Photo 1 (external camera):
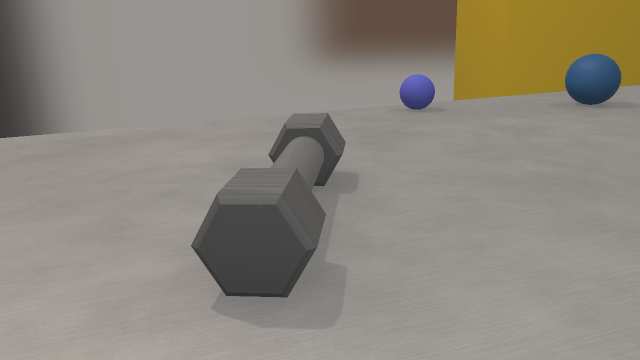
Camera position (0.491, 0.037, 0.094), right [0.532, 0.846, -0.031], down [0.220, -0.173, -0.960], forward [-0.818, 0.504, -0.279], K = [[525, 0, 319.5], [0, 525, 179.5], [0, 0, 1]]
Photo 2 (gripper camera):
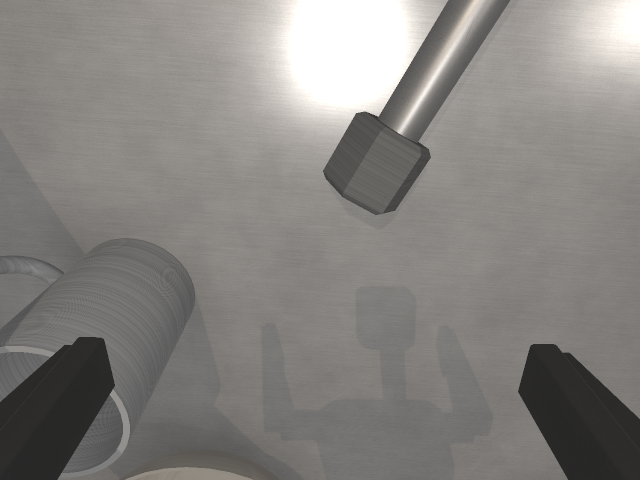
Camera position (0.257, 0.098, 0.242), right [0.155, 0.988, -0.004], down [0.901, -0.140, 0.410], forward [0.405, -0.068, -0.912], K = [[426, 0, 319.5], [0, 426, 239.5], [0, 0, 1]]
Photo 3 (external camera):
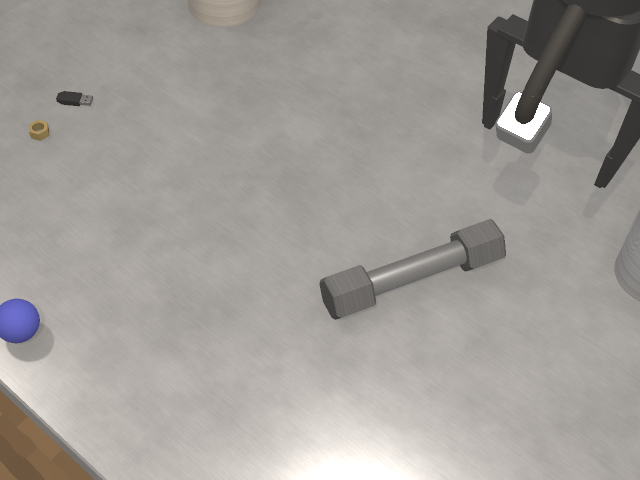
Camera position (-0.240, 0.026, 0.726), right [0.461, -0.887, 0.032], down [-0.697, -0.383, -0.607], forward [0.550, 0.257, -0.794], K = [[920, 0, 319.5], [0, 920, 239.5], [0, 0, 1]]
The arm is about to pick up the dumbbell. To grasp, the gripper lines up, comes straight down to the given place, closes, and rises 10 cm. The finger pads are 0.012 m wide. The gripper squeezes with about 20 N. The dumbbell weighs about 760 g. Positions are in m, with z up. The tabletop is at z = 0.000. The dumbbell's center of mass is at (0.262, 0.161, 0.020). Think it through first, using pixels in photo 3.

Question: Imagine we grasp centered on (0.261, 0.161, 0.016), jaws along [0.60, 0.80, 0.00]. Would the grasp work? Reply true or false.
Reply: Open fingertips: (389, 233) and (439, 311)
Their height above the table: 0.016 m
Way in: clear.
The fingers overlap it by 0.016 m from their tips.
Width at the pads: 0.023 m
Once gripped, the pads press on it head-on.
Weight: about 760 g
Center of mass: (414, 268), 0.001 m horizontally from the middle of where it's gripped
The pads can hold that.
Answer: true
